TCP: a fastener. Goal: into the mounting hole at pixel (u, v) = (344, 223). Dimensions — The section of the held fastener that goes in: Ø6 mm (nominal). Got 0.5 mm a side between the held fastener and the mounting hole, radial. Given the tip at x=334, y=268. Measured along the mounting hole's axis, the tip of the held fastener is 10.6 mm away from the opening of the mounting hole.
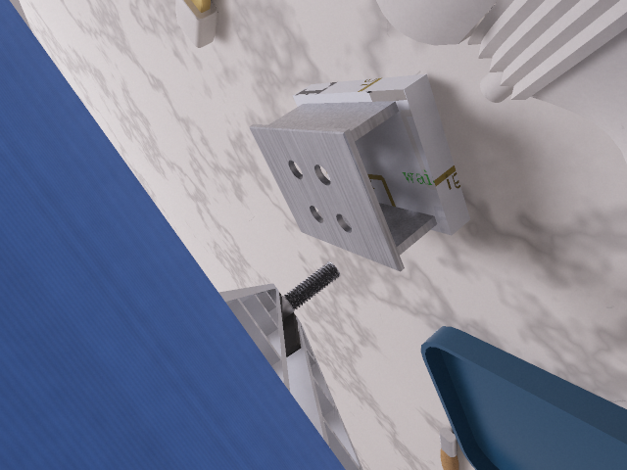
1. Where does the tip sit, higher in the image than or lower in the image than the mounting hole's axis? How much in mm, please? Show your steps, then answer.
Tip at x=334, y=268, mounting hole at x=344, y=223
Gap along the axis ≈ 10.6 mm
Pushed straight in, it lands at x=360, y=248
Its miss has a component of 29.9 px down in the image
Scale that way ≈ 3.26 px/mm
Offset = 29.9 / 3.26 = 9.2 mm
Answer: lower, 9.2 mm
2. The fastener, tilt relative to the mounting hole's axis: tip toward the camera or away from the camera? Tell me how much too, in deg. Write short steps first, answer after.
If it were straight, the fastener would be seen about 70° from end-on
It's seen about 76° from end-on
Its tail end leans 76 - 70 = 6° away from the camera, so its tip points toward the camera
Answer: toward, 6°
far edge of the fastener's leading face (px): x=332, y=269
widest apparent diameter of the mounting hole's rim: 23 px
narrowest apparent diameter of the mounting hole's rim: 9 px
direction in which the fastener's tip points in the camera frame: [0.79, -0.57, 0.24]
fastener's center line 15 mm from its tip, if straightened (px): x=296, y=298
